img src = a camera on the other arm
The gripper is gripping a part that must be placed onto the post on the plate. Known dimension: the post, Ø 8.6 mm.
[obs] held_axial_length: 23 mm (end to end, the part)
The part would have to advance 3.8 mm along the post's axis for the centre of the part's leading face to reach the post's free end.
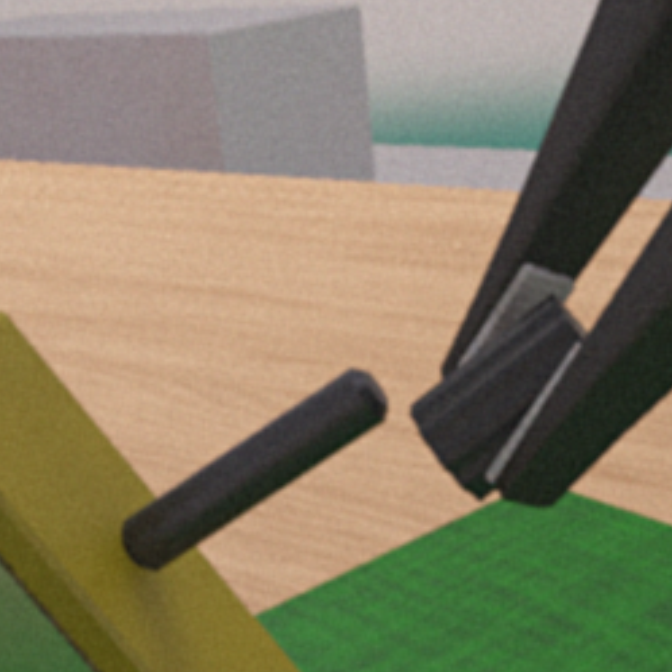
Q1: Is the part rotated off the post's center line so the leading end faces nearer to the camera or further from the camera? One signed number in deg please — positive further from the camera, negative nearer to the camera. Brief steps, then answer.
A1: If it were straight, the part would be seen about 78° from end-on
It's seen about 79° from end-on
Its rear end leans 79 - 78 = 1° further from the camera, so its leading end points nearer to the camera
Answer: -1
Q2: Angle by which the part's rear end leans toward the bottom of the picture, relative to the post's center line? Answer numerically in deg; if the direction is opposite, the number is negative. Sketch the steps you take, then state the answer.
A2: Leading end at [446, 453]
10 mm back along its center line: [507, 406]
If it were straight, that would be at [510, 411]
The difference has a component of 6.3 px toward the top of the picture
At about 7.88 px/mm, that's 6.3 / 7.88 = 0.8 mm
Its rear end leans asin(0.8 / 10) = 5° that way, so its leading end points toward the bottom of the picture
Answer: -5
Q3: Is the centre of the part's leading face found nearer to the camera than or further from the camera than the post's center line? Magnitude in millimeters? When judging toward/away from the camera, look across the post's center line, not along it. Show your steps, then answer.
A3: Leading end at [446, 453], post at [377, 388]
Gap along the axis ≈ 3.8 mm
Pushed straight on, it lands at [422, 468]
Its miss has a component of 6.6 px nearer to the camera
Scale that way ≈ 1.67 px/mm
Offset = 6.6 / 1.67 = 4.0 mm
Answer: nearer, 4.0 mm
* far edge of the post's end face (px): [381, 386]
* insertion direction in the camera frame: [-0.81, 0.55, 0.18]
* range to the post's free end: 18.7 cm
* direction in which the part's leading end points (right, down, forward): [-0.77, 0.62, 0.17]
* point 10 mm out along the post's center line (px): [439, 347]
